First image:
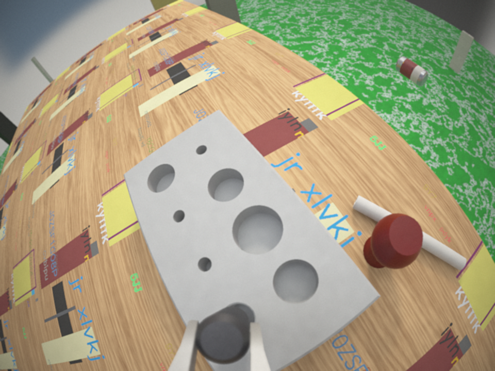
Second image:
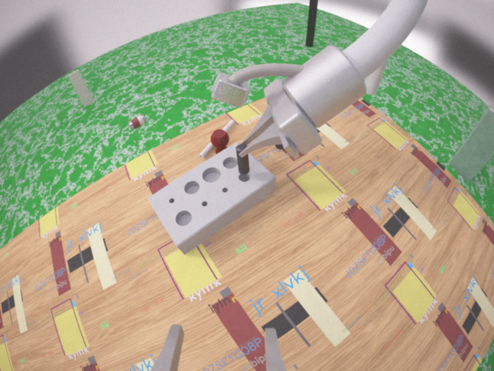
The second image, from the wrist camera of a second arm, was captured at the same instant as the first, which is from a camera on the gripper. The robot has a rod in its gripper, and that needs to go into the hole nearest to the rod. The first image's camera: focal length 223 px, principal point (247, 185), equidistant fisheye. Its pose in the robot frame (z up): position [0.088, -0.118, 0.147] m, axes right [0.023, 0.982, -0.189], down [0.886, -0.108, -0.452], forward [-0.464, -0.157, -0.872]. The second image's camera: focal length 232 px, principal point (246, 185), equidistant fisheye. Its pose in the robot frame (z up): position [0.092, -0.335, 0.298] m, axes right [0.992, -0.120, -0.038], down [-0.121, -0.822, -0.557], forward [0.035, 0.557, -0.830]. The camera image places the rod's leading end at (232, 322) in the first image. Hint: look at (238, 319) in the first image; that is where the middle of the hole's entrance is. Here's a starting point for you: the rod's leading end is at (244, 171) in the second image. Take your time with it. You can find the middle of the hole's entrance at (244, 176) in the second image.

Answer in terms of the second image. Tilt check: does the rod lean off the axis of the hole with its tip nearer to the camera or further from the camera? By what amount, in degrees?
Nearer, 11°
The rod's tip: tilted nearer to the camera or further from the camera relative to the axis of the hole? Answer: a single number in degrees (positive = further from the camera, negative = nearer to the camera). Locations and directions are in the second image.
-11
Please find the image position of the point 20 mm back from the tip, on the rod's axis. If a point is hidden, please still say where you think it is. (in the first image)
(228, 328)
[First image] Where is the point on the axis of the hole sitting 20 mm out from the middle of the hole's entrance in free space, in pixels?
(227, 324)
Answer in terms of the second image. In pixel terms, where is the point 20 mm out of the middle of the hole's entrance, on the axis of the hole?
(243, 168)
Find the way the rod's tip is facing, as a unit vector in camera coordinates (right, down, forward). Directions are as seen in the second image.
[0.07, 0.70, 0.71]
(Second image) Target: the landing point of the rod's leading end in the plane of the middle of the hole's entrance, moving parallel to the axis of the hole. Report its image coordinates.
(244, 176)
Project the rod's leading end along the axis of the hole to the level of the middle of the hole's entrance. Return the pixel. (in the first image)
(238, 319)
